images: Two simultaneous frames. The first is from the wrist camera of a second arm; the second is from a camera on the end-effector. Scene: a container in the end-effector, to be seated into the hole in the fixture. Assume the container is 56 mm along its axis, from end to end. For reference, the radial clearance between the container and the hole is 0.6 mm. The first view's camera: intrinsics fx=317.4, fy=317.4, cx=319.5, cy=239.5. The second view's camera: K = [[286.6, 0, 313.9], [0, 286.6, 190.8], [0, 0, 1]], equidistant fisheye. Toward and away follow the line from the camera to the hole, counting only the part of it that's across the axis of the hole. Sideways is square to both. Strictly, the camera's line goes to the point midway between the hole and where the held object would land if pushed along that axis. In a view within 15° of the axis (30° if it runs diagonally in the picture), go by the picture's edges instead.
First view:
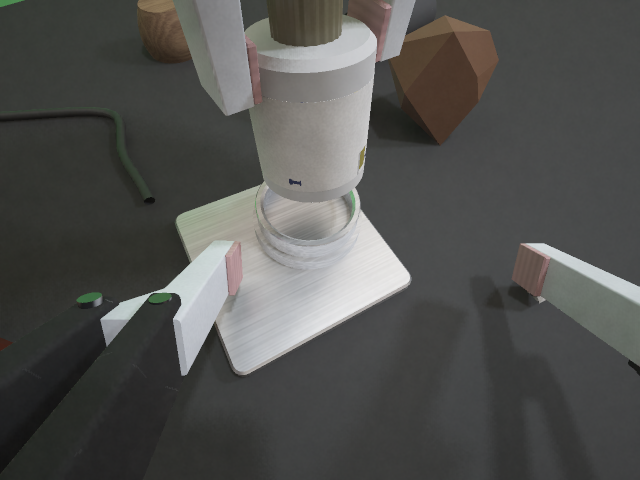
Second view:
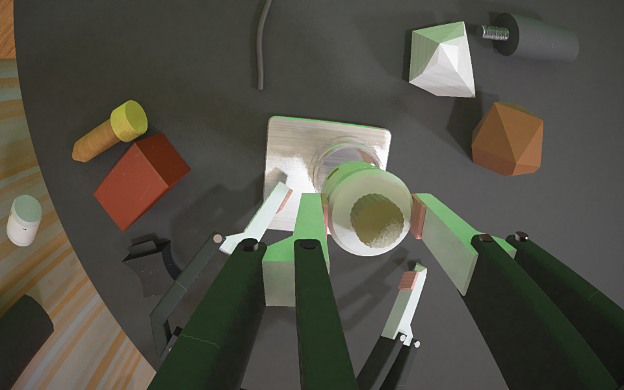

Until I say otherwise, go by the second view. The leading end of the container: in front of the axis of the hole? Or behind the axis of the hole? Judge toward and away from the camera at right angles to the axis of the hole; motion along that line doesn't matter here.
behind
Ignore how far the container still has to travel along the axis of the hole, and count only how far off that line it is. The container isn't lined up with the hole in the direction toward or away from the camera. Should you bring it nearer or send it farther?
Nearer
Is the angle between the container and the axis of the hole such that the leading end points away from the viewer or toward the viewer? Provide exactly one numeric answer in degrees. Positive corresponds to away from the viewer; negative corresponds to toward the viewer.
7
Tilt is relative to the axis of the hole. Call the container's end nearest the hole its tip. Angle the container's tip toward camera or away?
toward
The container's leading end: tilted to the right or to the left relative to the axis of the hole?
left
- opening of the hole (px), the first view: (308, 200)
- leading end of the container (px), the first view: (313, 171)
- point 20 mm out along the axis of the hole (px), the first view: (309, 166)
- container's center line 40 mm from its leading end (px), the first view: (307, 51)
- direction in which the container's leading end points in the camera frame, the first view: [0.02, 0.62, 0.78]
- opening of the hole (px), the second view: (349, 179)
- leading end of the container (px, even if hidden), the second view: (353, 193)
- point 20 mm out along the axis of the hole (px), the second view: (354, 189)
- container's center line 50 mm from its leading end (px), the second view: (375, 219)
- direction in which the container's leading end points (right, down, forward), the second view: [-0.03, -0.19, 0.98]
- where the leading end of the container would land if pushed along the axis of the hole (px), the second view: (348, 182)
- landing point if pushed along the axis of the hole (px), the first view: (311, 204)
